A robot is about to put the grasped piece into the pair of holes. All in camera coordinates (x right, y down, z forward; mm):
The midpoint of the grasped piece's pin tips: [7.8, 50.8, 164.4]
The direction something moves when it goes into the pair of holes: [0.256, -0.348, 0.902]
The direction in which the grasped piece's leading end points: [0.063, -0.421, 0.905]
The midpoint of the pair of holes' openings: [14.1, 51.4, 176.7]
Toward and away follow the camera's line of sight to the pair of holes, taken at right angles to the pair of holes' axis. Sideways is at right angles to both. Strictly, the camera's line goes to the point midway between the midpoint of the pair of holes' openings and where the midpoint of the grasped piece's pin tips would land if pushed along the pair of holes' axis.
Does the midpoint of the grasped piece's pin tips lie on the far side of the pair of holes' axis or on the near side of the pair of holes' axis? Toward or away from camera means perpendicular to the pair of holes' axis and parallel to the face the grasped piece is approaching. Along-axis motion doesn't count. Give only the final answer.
near side
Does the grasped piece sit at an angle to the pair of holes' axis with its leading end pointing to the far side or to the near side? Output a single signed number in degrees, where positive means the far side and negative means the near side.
-1
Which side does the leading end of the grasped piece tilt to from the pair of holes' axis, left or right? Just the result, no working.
left
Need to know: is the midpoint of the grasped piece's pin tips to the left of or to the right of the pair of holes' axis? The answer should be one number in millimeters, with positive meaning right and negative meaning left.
-4.3
